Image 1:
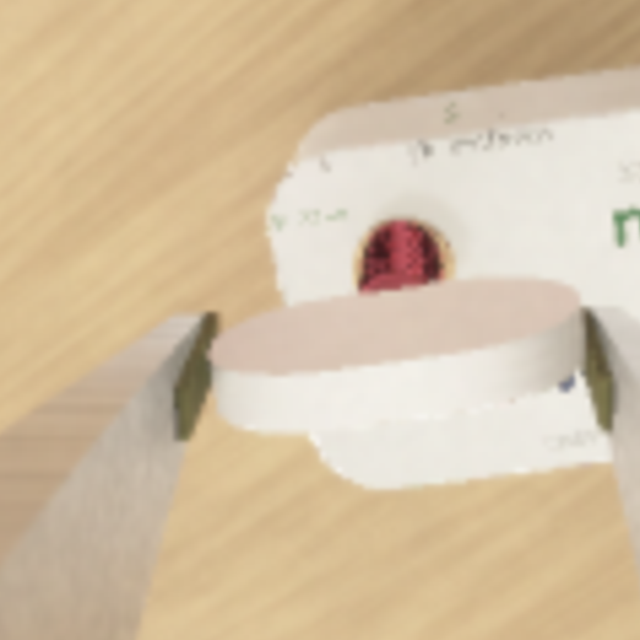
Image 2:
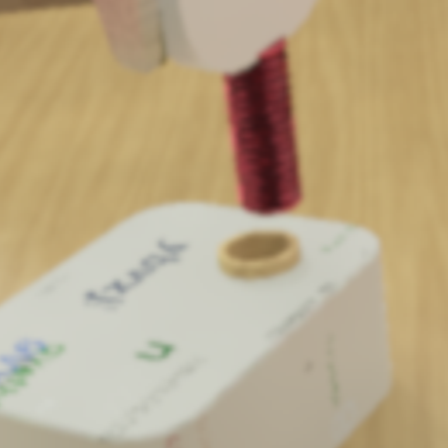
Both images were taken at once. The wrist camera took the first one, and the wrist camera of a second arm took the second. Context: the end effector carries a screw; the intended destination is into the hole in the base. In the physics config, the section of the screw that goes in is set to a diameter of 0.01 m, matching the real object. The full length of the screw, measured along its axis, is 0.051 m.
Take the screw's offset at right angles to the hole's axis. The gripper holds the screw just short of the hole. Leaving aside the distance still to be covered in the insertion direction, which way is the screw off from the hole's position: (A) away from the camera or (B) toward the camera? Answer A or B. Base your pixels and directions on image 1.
B
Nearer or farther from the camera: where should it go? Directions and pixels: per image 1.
farther
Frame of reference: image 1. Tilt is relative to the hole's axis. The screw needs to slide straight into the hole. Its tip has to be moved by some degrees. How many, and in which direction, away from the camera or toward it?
5 degrees, toward the camera.
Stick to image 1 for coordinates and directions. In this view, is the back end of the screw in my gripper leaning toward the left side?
No
